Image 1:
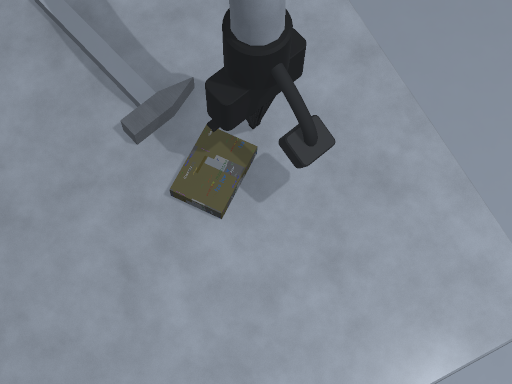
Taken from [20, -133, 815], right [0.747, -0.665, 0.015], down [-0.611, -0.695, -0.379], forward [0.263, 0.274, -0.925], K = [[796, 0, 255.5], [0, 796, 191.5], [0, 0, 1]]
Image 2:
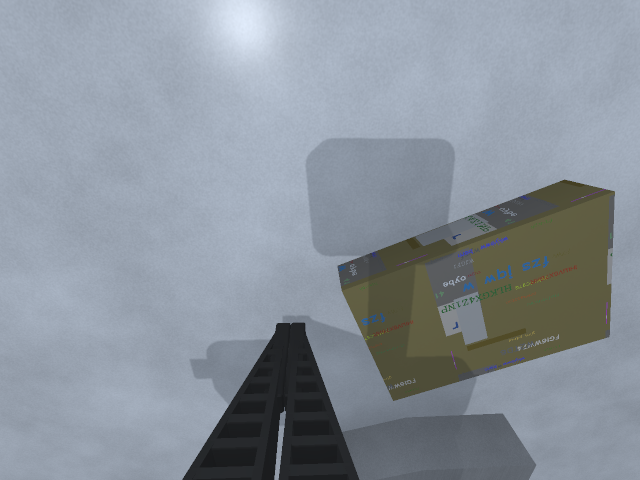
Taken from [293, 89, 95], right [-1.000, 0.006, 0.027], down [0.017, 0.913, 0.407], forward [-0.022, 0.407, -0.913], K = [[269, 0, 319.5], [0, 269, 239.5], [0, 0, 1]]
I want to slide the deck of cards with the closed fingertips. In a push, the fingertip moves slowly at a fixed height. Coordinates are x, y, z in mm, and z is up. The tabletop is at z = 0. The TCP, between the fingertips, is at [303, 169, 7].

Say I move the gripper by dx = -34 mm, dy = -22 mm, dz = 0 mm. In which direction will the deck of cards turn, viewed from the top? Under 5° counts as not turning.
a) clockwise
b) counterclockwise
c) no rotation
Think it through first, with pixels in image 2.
The push goes from [291, 329] to [376, 284].
In image 2, it goes mostly right.
The center of mass is at [470, 300].
The push's line passes above the center of mass.
Pushing right, above the center of mass, turns it clockwise.
Answer: a
